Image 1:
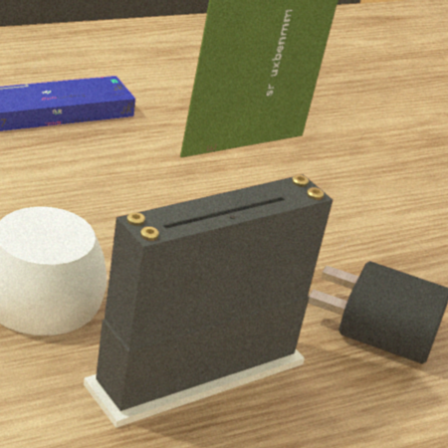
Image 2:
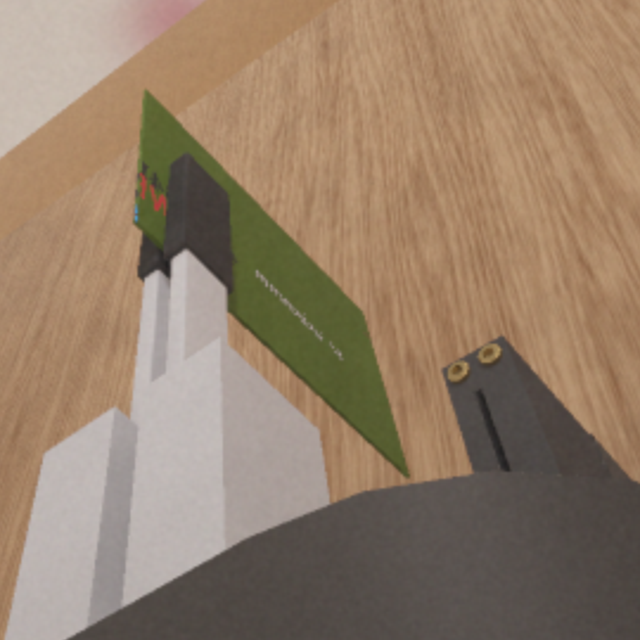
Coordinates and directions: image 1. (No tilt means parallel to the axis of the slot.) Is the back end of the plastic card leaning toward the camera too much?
No
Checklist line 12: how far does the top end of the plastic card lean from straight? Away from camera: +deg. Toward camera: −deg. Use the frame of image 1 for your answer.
1.9°
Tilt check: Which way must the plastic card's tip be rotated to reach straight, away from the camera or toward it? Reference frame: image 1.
The tip must be rotated 1.9° away from the camera.
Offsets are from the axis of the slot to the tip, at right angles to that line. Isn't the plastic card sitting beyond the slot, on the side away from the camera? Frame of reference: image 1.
No
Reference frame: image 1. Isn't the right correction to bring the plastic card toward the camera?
No
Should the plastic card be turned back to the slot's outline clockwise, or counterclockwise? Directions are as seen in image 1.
clockwise
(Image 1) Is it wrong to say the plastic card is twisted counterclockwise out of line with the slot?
No
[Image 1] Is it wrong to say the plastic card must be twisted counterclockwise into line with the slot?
Yes
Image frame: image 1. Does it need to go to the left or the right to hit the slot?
left
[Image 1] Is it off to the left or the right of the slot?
right
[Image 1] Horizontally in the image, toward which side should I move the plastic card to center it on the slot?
The left.
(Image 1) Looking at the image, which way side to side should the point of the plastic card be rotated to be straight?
Right
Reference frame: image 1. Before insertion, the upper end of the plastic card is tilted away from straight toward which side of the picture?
Right
